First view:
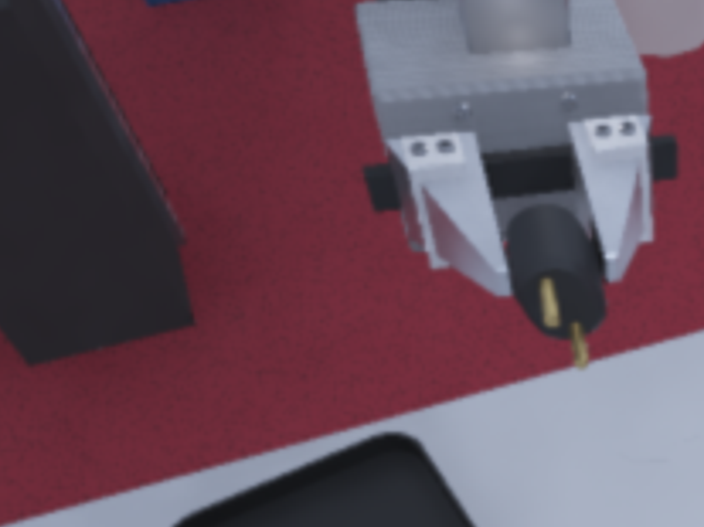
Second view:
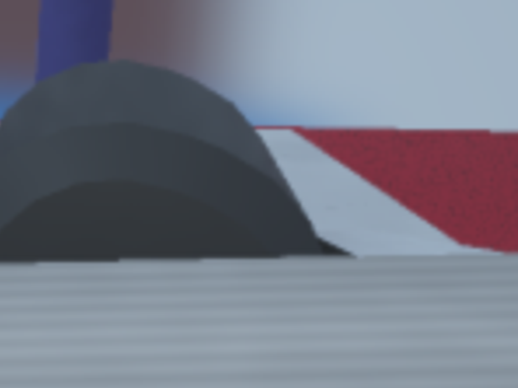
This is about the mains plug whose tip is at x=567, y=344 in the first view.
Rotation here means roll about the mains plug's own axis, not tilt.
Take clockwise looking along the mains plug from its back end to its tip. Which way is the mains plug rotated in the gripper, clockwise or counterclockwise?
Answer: clockwise

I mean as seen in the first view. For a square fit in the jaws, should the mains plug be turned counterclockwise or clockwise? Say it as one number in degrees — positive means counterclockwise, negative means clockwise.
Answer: -22.1

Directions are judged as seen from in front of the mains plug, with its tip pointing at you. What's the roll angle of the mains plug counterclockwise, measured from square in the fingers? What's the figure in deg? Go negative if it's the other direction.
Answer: 22.1
